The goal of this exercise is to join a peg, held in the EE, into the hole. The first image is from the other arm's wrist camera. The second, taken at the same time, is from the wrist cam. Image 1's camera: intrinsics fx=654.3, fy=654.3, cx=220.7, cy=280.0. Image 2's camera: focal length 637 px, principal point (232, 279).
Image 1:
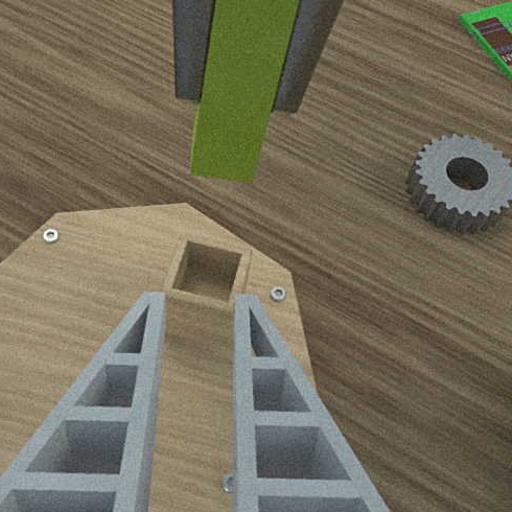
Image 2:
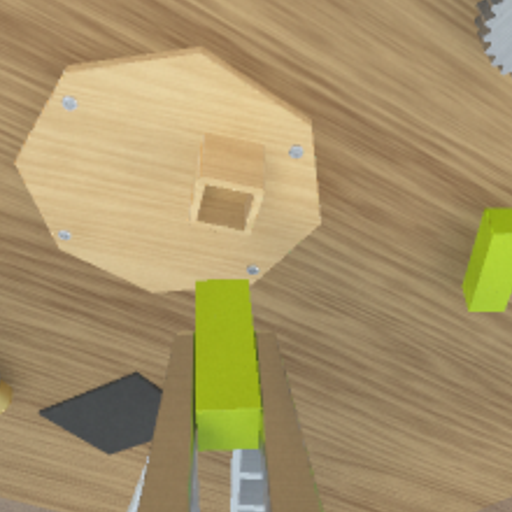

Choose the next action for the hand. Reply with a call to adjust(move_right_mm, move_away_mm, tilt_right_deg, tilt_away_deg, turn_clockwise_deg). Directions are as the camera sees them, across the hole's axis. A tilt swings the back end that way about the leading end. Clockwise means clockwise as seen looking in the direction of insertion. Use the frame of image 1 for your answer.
adjust(-1.2, -4.5, -5, -9, 13)
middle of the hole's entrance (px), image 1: (207, 270)
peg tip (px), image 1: (221, 158)
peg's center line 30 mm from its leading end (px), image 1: (247, 29)
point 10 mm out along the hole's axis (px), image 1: (208, 250)
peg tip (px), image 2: (222, 298)
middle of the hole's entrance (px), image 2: (225, 208)
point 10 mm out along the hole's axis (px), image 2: (223, 231)
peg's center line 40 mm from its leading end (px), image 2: (228, 426)
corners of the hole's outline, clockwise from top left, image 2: (205, 185), (255, 195), (243, 230), (196, 221)
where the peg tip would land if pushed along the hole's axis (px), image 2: (229, 197)
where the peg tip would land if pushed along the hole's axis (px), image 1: (213, 256)
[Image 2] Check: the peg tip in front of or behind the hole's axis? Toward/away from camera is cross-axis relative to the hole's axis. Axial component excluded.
in front
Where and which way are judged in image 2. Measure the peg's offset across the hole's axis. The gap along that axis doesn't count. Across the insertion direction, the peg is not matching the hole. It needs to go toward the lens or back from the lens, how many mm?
Back from the lens, 4.5 mm.
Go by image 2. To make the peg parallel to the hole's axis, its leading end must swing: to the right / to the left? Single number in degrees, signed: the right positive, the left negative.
4
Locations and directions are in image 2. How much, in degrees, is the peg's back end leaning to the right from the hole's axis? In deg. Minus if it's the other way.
4
